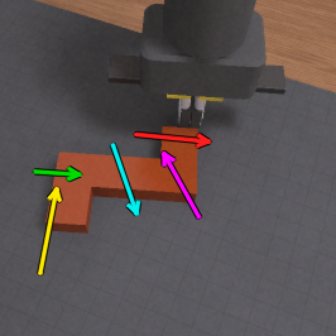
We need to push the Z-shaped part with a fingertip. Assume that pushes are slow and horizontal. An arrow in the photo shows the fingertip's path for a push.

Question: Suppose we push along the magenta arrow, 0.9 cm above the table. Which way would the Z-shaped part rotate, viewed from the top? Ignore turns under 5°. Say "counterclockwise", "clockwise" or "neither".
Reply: counterclockwise
